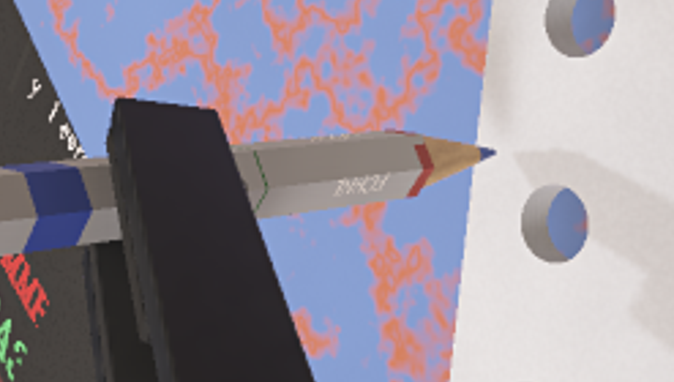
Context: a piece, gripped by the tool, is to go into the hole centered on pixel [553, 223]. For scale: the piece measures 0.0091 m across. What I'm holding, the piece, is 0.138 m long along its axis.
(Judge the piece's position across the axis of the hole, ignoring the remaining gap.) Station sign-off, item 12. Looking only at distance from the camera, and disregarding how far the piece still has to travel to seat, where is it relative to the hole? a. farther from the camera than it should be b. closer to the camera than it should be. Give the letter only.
a

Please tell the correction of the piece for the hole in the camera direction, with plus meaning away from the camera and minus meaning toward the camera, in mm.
-6.6 mm

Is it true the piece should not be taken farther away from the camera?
Yes

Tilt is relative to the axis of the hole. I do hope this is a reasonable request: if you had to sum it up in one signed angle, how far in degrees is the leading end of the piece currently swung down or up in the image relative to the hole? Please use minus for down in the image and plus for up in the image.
+4°

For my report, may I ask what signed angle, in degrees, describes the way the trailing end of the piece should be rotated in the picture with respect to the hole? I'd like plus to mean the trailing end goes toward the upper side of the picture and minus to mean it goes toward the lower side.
+4°

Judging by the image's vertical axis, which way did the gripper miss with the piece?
Up

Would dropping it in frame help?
Yes

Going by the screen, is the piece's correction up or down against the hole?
The correction is down on the screen.

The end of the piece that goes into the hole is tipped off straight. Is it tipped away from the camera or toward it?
away
